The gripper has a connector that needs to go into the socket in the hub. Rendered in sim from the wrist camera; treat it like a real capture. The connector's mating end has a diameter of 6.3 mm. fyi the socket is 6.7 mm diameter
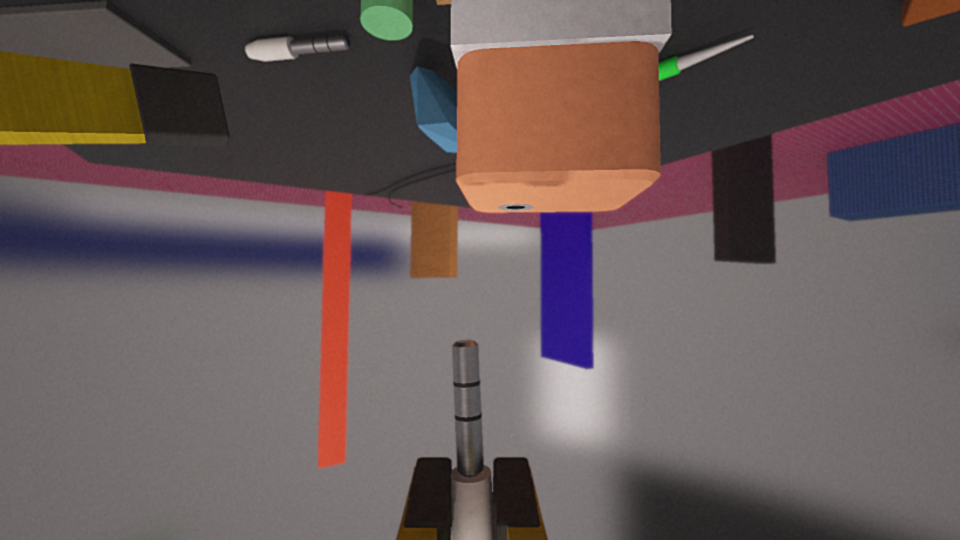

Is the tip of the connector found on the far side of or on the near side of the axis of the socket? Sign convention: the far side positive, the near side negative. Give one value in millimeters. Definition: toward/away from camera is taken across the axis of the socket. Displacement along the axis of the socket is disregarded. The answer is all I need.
-36

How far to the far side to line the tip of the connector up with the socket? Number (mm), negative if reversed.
36
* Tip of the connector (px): [465, 341]
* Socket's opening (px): [515, 207]
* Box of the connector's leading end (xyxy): [455, 339, 474, 342]
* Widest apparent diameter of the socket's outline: 20 px
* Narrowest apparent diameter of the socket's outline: 4 px
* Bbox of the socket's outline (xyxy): [505, 205, 525, 209]
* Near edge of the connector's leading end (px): [464, 342]

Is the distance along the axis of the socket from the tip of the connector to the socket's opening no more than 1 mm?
No
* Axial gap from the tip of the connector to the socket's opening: 39 mm
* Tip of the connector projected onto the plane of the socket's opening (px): [466, 177]
